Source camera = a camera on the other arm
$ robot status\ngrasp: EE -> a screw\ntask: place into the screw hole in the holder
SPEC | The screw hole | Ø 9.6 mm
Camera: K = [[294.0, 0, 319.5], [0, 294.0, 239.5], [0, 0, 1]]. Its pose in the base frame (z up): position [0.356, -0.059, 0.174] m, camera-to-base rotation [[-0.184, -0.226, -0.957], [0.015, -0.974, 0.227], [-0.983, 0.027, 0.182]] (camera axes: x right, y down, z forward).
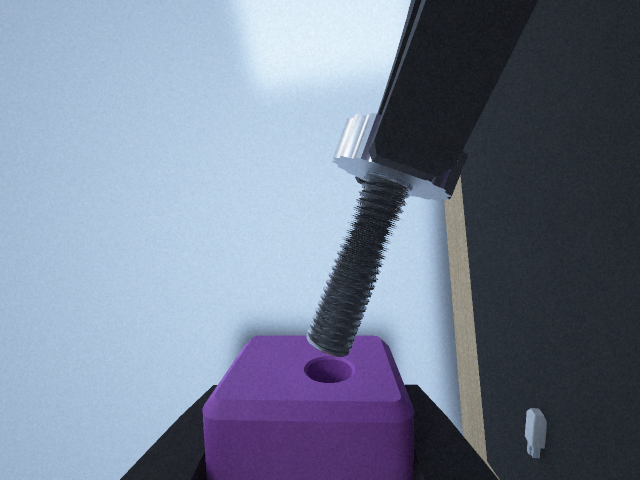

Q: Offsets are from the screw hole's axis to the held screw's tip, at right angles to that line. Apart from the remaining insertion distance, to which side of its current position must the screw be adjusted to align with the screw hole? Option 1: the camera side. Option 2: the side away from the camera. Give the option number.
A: 2
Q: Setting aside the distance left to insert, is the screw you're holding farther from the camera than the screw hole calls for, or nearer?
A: Nearer
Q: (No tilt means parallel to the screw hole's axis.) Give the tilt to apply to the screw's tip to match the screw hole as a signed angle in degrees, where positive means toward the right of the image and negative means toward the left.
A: +21°
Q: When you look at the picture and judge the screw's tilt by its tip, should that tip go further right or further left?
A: The tip should go further right.
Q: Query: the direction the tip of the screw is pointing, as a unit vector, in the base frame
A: [-0.23, -0.90, 0.37]
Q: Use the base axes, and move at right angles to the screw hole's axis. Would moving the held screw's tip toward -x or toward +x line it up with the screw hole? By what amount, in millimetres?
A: -x, 11 mm
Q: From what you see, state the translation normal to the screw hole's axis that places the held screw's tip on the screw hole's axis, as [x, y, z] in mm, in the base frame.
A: [-10.6, 3.6, 1.6]
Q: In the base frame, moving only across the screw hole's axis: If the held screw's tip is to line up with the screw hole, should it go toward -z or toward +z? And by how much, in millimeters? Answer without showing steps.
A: +z, 2 mm
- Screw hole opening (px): [329, 368]
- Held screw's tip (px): [327, 344]
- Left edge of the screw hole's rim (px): [306, 368]
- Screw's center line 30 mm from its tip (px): [392, 171]
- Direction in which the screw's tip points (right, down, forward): [-0.34, 0.94, 0.09]
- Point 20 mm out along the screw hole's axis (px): [327, 273]
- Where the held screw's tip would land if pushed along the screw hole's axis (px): [328, 403]
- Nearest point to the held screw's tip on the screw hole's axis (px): [328, 319]
